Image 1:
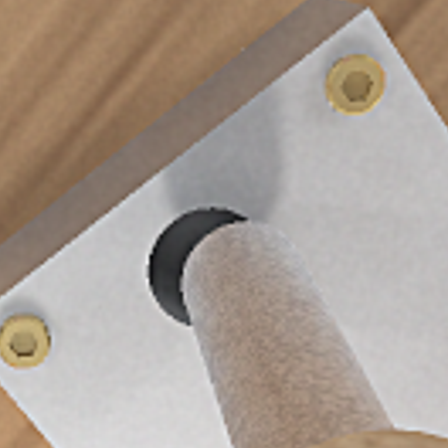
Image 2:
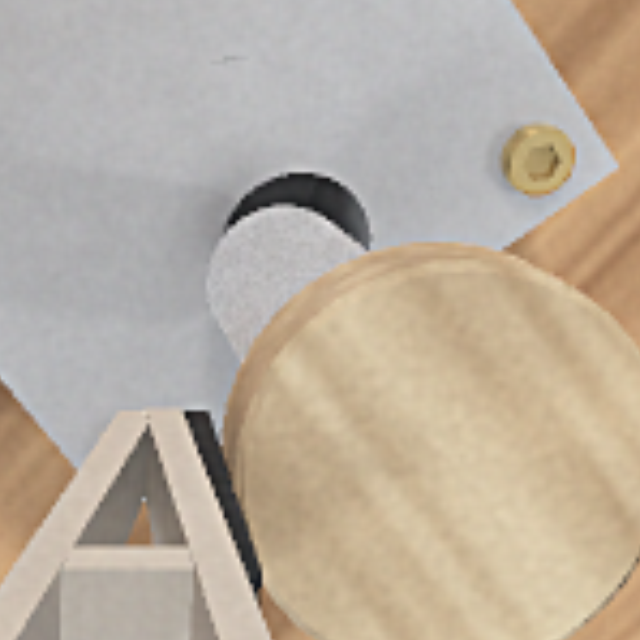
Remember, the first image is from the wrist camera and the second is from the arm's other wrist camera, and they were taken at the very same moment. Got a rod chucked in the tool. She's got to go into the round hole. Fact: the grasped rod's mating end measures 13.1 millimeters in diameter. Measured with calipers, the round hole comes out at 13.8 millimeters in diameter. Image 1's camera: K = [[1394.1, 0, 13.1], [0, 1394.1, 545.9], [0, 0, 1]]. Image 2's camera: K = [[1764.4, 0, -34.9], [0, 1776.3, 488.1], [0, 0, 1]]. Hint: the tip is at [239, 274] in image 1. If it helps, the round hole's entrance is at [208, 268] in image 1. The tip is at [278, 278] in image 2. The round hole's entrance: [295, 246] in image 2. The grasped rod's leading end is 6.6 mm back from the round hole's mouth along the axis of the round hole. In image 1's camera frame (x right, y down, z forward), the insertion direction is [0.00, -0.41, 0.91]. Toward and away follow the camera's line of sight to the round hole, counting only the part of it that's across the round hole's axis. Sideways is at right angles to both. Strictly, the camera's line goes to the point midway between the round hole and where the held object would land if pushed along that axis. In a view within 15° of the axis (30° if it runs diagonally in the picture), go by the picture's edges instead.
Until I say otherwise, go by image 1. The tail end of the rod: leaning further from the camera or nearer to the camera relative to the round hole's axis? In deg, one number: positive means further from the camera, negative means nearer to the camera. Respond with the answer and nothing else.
8
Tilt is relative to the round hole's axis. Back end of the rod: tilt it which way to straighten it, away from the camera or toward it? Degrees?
Toward the camera, 8°
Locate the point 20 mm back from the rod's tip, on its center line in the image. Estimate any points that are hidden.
[273, 352]
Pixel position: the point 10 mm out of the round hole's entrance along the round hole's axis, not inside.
[220, 290]
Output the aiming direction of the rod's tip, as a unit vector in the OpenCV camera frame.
[-0.03, -0.54, 0.84]
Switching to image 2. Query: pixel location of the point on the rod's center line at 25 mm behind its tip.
[326, 333]
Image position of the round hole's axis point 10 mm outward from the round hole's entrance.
[315, 280]
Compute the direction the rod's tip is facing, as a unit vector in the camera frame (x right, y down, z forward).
[0.03, -0.28, 0.96]
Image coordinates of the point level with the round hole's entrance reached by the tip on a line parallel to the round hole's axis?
[267, 256]
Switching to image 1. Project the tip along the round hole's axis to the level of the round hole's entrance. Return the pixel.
[231, 260]
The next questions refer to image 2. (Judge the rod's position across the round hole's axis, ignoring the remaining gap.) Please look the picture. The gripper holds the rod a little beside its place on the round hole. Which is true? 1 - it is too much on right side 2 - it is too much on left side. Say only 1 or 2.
2
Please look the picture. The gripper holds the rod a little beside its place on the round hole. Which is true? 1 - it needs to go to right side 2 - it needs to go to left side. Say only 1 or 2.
1
